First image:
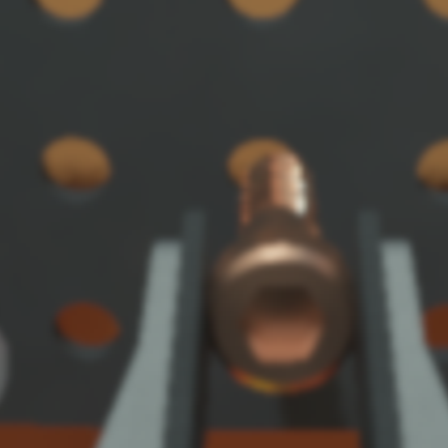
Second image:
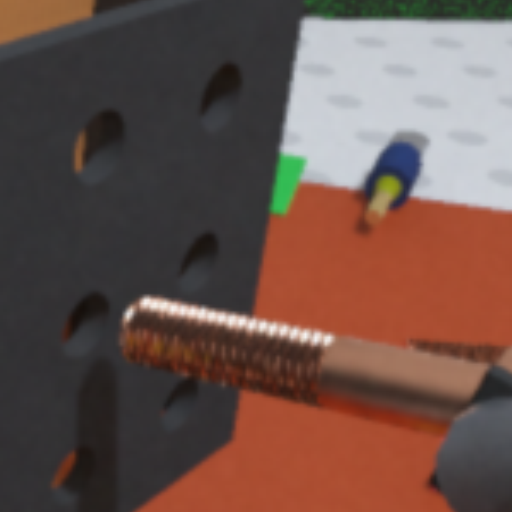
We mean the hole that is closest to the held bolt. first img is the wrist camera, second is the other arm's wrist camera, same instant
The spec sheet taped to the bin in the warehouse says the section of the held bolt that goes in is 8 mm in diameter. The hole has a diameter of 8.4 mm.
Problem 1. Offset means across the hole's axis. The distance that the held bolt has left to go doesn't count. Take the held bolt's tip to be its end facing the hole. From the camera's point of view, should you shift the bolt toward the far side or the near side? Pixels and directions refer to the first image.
The far side
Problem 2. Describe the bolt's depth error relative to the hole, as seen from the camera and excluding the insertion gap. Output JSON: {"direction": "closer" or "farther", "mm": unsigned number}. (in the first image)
{"direction": "closer", "mm": 1.5}
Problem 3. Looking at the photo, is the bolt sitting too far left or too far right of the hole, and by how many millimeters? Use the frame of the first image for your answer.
Too far right, 1.7 mm
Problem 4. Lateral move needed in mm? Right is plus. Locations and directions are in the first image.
-1.7 mm
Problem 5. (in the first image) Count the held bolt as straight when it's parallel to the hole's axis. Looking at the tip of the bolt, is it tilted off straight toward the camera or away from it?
Away
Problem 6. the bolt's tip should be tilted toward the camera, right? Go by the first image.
yes
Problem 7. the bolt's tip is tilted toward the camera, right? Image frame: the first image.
no
